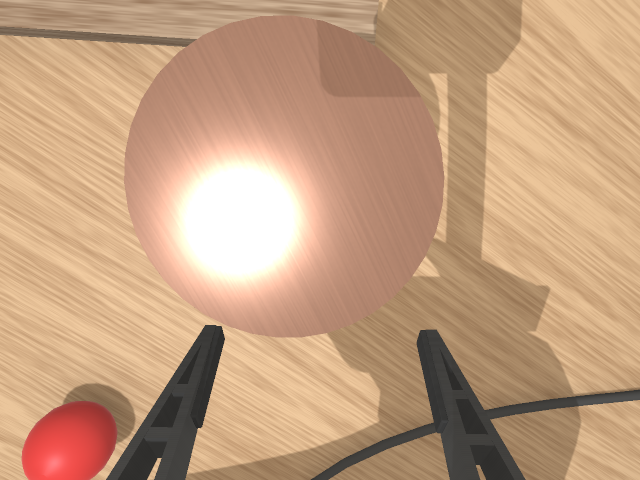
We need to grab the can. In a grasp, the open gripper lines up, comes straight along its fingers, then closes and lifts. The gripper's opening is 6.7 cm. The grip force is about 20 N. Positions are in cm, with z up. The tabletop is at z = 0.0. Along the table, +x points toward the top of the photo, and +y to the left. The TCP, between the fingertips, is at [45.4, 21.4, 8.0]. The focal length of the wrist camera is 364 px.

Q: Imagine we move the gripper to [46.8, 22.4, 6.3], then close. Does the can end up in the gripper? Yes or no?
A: No

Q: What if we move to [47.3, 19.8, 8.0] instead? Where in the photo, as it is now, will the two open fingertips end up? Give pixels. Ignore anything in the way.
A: [268, 280] and [470, 283]

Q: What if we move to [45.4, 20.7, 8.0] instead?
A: [241, 332] and [436, 335]

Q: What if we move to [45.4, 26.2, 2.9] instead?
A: [152, 279] and [290, 282]

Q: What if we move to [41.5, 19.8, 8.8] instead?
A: [269, 442] and [460, 446]
